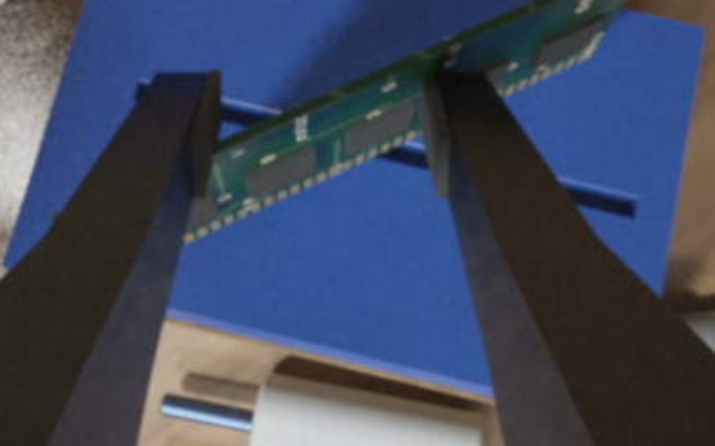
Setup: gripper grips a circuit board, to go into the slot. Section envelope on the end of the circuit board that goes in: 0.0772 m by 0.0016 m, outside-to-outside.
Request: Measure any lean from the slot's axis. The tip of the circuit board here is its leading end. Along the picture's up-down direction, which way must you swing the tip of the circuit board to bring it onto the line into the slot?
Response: Upward
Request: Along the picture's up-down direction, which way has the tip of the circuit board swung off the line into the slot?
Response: Downward
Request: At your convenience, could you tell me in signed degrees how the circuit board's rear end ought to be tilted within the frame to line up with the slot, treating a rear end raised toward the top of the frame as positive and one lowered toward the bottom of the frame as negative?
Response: -5°
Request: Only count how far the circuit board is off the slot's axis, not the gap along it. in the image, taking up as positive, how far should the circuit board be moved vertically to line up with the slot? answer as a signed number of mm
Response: +4.8 mm
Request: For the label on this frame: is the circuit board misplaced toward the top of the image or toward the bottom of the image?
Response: Bottom
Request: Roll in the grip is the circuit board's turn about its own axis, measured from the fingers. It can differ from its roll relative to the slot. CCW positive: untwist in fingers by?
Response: -26°
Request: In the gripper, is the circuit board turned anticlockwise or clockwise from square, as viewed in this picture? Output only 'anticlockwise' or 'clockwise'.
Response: anticlockwise
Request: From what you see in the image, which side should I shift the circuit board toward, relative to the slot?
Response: The right
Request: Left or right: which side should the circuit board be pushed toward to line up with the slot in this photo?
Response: right
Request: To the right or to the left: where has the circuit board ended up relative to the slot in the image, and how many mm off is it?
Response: To the left, 5.1 mm
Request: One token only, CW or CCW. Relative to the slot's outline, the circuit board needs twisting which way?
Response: CW
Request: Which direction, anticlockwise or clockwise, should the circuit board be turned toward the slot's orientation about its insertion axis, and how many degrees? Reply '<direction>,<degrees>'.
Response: clockwise,39
